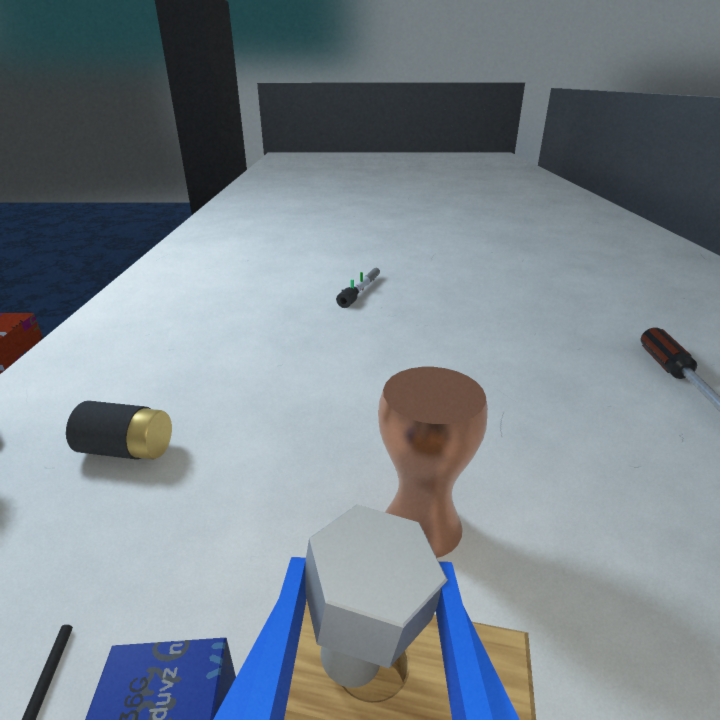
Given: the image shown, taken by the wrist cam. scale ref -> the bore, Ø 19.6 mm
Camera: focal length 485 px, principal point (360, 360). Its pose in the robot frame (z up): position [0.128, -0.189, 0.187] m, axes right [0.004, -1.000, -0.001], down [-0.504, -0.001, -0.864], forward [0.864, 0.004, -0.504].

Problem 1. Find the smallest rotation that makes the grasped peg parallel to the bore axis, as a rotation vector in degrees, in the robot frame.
[-9, 0, 0]

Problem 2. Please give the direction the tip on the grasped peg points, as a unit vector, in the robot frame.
[0.00, 0.16, -0.99]

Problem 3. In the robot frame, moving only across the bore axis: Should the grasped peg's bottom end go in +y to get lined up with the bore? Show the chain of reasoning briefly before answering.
Move right ≈ 6.0 mm, along [0.00, -1.00, 0.00]
Move away from the camera ≈ 0.0 mm, along [1.00, 0.00, 0.00]
y: 6.0 × -1.0 + 0.0 × 0.0 = -6.0 mm
=> no

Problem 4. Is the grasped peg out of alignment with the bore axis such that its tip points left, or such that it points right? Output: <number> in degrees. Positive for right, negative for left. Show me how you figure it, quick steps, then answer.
Tip at (350, 656)
30 mm back along its center line: (369, 588)
If it were straight, that would be at (348, 587)
The difference has a component of 20.1 px right
At about 4.12 px/mm, that's 20.1 / 4.12 = 4.9 mm
Its top leans asin(4.9 / 30) = 9° that way, so its tip points left
=> -9
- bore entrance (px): (372, 660)
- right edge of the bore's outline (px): (407, 660)
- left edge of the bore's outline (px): (336, 660)
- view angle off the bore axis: 28 degrees
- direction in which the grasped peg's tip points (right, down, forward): [-0.16, 0.85, 0.50]
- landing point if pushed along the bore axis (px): (350, 660)
